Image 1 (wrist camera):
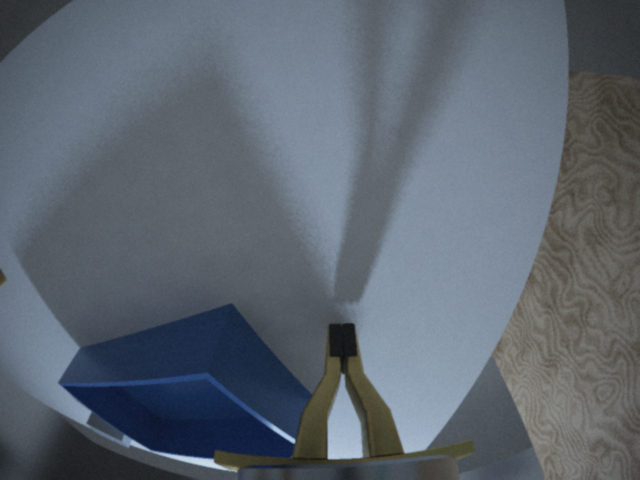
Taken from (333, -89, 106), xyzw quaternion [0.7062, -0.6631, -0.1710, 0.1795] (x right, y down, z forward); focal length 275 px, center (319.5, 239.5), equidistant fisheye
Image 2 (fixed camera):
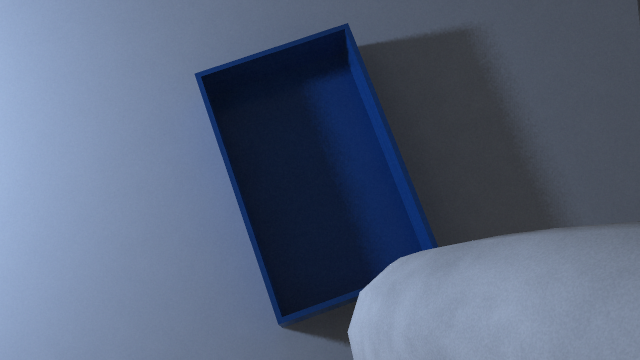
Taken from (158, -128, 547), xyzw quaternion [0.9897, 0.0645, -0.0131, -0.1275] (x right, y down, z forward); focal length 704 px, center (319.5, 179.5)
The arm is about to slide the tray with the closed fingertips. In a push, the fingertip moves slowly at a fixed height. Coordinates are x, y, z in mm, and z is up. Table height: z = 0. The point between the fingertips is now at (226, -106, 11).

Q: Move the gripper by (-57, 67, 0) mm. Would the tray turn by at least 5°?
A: No.
